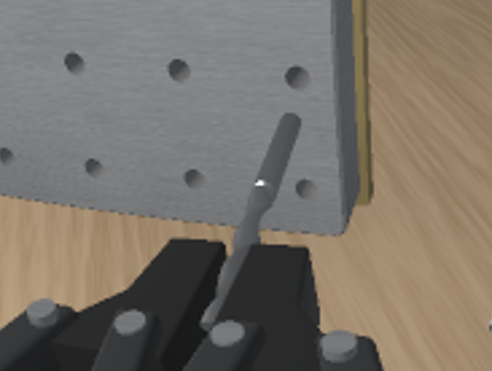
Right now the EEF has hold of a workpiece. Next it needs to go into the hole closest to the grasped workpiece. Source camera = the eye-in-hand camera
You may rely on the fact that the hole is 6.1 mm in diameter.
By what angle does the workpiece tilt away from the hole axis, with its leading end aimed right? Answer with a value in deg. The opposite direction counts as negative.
-6
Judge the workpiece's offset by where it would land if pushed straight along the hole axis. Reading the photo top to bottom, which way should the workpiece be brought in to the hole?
Toward the top
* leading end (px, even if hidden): [291, 121]
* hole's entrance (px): [297, 78]
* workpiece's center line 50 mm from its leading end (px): [244, 246]
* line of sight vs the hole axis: 29°
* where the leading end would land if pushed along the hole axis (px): [300, 105]
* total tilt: 6°
